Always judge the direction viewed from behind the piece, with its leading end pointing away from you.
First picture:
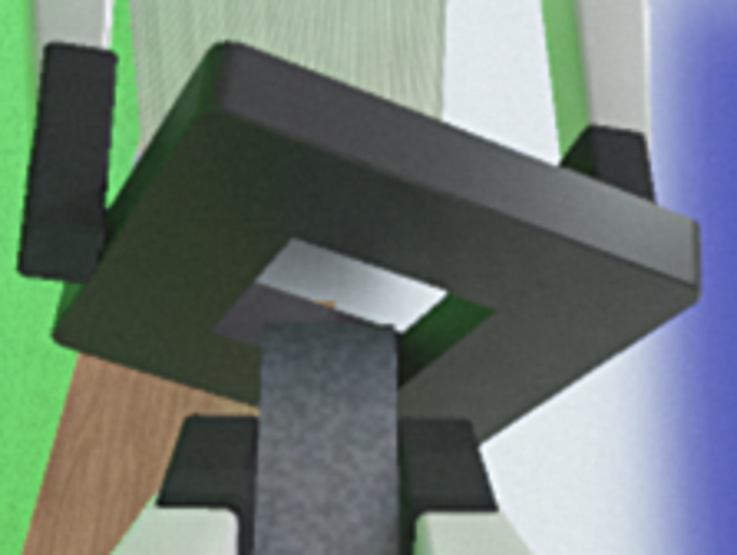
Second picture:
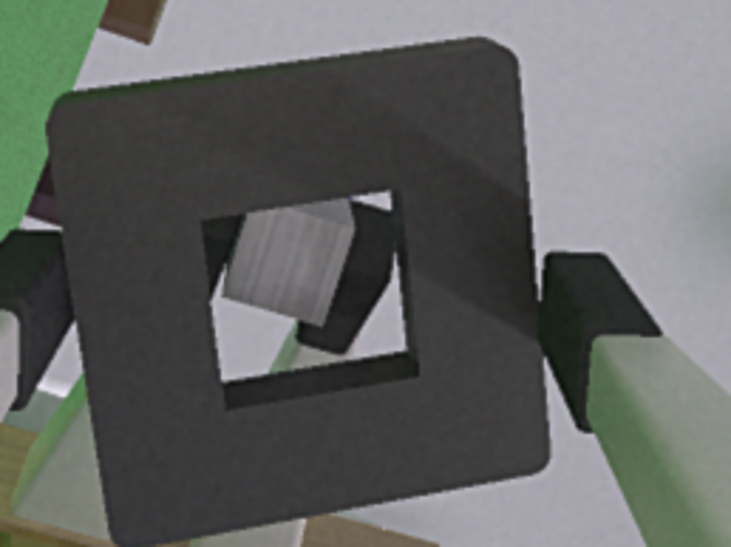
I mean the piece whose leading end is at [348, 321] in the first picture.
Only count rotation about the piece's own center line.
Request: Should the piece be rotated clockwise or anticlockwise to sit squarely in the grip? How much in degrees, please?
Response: 9° clockwise
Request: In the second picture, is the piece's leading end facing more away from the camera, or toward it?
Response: Away
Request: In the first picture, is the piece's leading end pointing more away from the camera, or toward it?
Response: Toward
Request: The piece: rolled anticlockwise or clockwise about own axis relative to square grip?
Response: Anticlockwise
